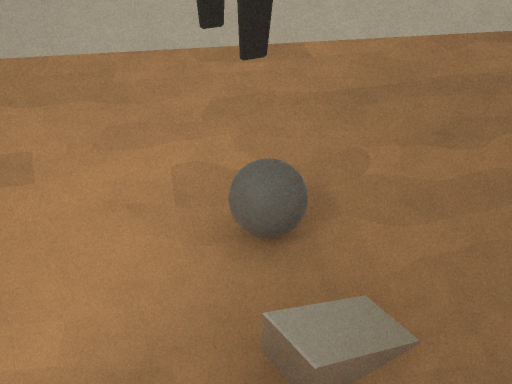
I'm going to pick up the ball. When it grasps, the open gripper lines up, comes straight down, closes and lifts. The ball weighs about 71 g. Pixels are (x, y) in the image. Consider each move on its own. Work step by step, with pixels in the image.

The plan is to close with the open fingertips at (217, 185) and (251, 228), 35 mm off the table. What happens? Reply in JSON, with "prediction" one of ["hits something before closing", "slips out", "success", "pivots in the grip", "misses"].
Way in: clear.
The fingers overlap it by 16 mm from their tips.
They meet a corner or a slope.
That's too steep for friction to hold.
Answer: {"prediction": "slips out"}

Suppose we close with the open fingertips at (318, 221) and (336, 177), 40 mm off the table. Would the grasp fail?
Way in: clear.
Between the pads: nothing. They close 9 mm to the side of it.
Answer: Yes.
